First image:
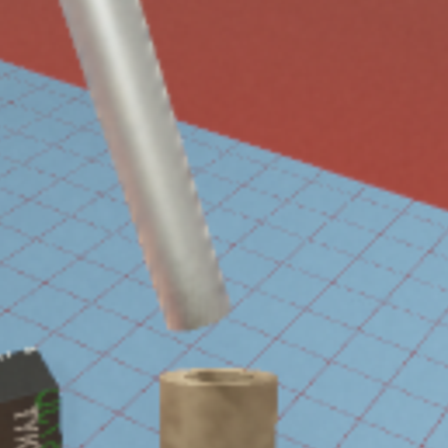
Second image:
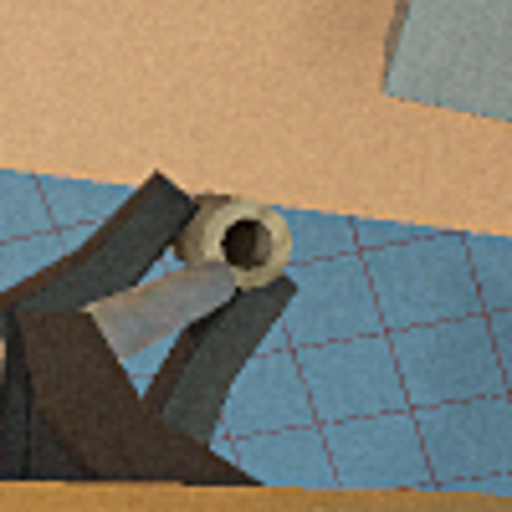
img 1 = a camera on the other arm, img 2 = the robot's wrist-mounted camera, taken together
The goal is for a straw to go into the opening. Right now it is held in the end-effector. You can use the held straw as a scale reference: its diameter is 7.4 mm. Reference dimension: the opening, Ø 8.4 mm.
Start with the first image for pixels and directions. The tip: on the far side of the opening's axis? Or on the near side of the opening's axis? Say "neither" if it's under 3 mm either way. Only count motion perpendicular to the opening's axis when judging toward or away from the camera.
near side
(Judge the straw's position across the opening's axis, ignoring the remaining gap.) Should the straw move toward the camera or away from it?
away
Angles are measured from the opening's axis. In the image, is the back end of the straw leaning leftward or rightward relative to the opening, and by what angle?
Leftward, 17°
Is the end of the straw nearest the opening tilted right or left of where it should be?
right
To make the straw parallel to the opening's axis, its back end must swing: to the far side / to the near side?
far side
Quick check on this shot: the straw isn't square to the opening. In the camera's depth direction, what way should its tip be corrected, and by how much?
Toward the camera, 14°
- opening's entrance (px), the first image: (218, 376)
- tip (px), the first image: (199, 317)
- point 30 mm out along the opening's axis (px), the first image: (219, 117)
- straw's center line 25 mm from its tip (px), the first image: (128, 92)
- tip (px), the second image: (211, 282)
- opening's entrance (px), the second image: (247, 244)
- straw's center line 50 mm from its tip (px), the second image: (139, 317)
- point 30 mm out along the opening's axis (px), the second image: (295, 259)
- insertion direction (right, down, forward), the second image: [-0.01, -0.05, 1.00]
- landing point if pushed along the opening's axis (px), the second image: (201, 277)
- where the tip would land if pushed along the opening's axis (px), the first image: (199, 388)
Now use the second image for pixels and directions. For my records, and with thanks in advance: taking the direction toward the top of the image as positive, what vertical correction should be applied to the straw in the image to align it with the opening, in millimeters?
+5.3 mm
